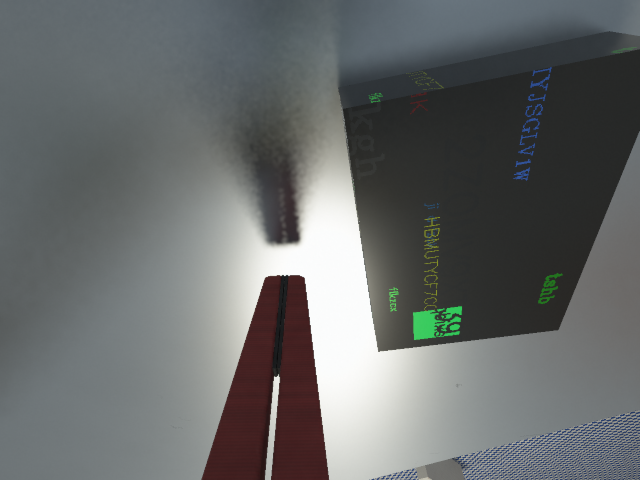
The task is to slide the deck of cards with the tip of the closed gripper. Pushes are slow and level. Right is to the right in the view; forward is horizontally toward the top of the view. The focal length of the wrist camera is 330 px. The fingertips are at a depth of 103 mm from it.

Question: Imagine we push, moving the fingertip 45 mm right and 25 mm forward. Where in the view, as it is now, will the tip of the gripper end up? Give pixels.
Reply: (448, 211)

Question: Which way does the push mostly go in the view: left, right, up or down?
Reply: right

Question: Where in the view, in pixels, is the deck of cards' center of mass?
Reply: (466, 229)

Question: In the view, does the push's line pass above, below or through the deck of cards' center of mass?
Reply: Above it

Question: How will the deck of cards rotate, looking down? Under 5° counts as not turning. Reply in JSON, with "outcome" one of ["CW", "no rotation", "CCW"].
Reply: {"outcome": "CW"}
